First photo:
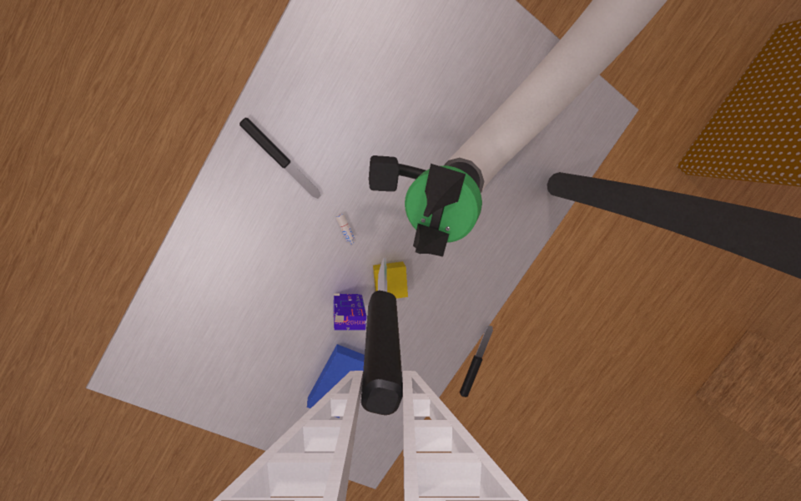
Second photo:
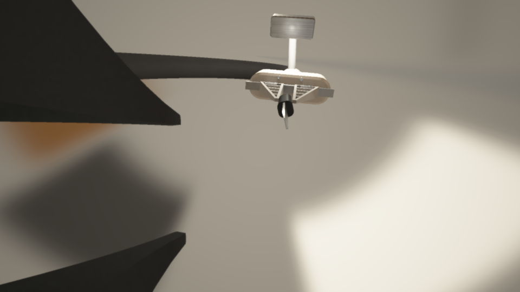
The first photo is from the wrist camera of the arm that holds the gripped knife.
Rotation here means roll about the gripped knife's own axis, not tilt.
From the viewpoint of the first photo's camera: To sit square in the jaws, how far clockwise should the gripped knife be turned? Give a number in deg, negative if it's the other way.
-18
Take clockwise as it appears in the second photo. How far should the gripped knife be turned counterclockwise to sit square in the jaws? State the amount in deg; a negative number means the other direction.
-18
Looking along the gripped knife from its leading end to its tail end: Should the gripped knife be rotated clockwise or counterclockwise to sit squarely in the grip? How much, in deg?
18° clockwise
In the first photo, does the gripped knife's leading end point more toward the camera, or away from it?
away
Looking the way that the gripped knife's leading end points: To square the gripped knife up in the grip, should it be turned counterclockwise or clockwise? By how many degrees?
18° counterclockwise
